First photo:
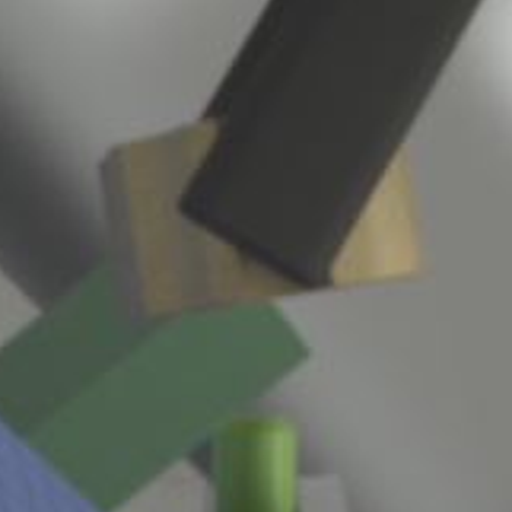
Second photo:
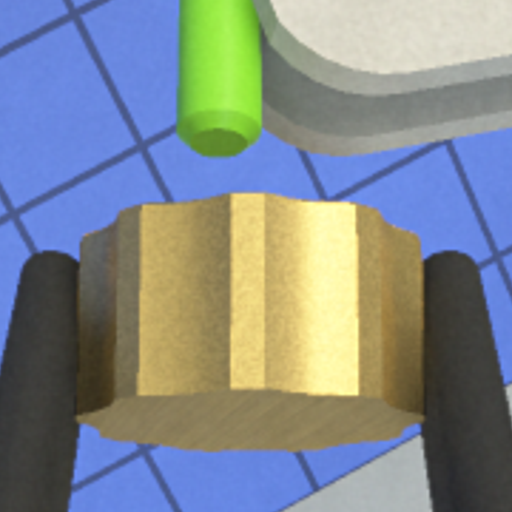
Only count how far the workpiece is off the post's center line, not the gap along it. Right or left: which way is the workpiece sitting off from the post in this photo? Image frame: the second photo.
right

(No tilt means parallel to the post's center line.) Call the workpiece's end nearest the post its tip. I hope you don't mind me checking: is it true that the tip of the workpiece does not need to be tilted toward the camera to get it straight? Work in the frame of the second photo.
Yes

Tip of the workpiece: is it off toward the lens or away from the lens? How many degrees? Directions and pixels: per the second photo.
Toward the lens, 10°

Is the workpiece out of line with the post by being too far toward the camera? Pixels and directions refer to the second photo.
Yes

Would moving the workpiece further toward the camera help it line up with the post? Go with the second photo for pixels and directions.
No

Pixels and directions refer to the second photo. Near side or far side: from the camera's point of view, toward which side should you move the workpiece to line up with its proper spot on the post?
Far side
